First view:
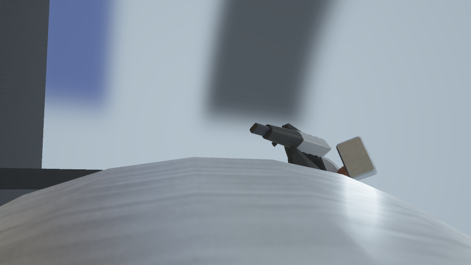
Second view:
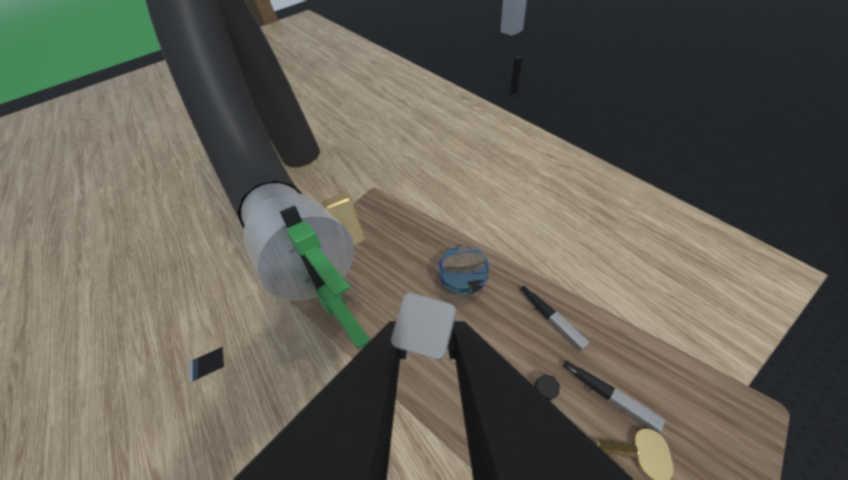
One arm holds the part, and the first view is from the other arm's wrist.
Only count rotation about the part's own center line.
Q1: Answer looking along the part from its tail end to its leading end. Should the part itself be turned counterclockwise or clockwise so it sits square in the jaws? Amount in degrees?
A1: 16 degrees counterclockwise
